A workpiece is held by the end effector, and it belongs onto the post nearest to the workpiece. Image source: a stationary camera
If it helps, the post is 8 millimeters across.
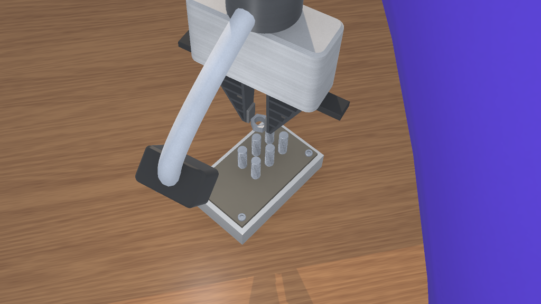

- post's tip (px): (256, 137)
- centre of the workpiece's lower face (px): (259, 125)
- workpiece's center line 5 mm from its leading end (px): (259, 122)
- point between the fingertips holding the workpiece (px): (259, 123)
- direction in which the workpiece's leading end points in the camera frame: [-0.03, 0.54, 0.84]
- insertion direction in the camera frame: [-0.04, 0.55, 0.84]
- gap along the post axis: 11.0 mm
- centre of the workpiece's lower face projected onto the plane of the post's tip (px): (259, 133)
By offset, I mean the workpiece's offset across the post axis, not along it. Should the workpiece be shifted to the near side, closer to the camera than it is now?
Yes
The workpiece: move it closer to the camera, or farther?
Closer
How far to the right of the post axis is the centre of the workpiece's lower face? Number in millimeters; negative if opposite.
+2.0
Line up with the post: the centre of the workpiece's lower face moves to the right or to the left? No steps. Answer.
left
